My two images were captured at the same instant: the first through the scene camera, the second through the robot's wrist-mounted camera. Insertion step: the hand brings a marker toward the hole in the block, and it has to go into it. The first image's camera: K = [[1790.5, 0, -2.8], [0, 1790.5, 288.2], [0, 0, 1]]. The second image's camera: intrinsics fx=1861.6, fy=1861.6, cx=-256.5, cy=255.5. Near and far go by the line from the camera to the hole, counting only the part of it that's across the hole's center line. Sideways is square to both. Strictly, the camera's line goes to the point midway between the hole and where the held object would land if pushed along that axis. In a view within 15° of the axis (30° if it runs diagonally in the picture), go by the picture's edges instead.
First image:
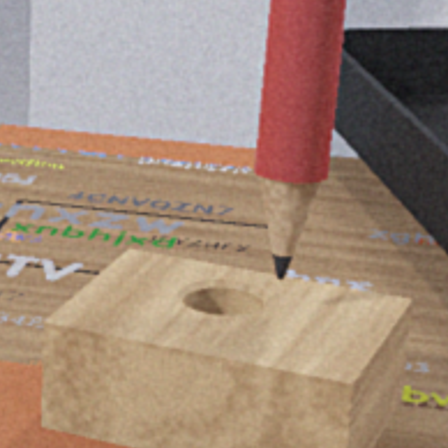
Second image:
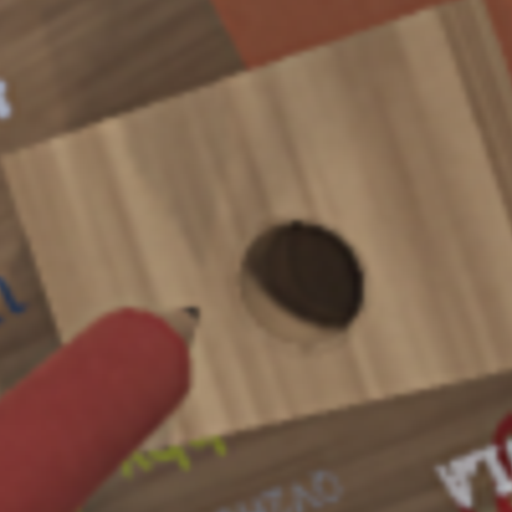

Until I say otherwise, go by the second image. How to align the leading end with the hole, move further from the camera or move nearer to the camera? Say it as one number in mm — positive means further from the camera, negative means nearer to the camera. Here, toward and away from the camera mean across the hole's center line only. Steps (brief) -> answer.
The second image: leading end at (193, 311), hole at (297, 285)
The first image: leading end at (280, 279), hole at (223, 297)
Let g be the gap along the axis, d the offset away from the second image's camera, and s the offset downward in the second image
s ≈ -4.4 mm
In the second image it looks 13.6 mm out along the axis: 0.36 g + 0.93 d + 0.02 s = 13.6
In the first image it looks 4.6 mm out along the axis: 0.92 g - 0.02 d + 0.38 s = 4.6
Solving: g = 7.1 mm, d = 12.0 mm
=> -12.0
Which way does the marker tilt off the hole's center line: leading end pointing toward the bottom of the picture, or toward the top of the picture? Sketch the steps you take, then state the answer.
Leading end at (193, 311)
50 mm back along its center line: (54, 439)
If it were straight, that would be at (38, 401)
The difference has a component of 40.2 px toward the bottom of the picture
At about 8.63 px/mm, that's 40.2 / 8.63 = 4.7 mm
Its rear end leans asin(4.7 / 50) = 5° that way, so its leading end points toward the top of the picture
=> Up
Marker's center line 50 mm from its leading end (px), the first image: (303, 45)
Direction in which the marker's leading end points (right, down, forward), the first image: [-0.05, 0.95, 0.30]
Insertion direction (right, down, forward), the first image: [-0.01, 0.92, 0.38]
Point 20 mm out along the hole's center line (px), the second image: (248, 316)
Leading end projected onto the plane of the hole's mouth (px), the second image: (211, 300)
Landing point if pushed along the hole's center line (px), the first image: (278, 309)
